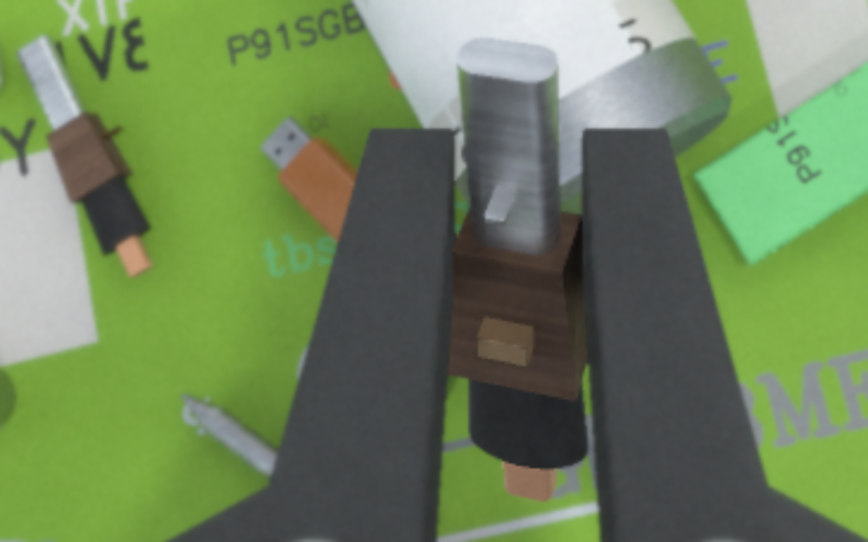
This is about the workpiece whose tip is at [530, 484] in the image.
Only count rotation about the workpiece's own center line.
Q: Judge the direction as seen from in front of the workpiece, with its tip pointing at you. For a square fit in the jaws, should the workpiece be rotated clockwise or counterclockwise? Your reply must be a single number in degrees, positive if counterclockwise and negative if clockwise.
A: -15
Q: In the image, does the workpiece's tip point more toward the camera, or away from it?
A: Away
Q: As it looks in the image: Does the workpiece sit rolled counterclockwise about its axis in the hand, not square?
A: No
